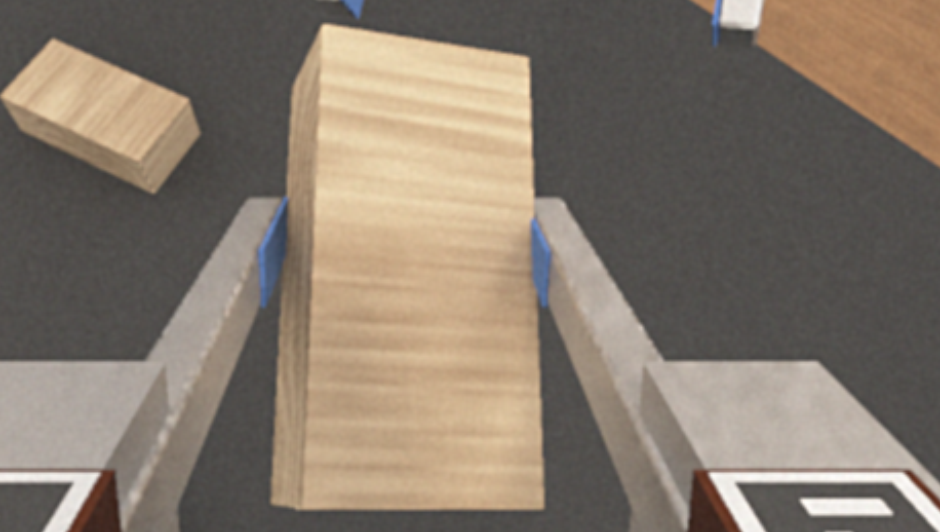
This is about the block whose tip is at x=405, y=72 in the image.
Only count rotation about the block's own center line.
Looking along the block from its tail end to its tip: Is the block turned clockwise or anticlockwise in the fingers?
clockwise
